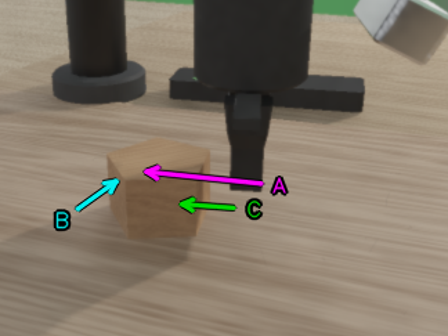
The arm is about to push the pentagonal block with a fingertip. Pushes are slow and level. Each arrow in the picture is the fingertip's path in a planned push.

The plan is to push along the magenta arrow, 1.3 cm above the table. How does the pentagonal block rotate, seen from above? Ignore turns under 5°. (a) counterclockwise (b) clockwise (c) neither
a

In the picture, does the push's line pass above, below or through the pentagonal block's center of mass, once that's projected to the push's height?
Above it

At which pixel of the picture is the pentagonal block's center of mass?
[159, 186]

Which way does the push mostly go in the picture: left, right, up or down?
left

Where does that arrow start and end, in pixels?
From [261, 183] to [146, 171]
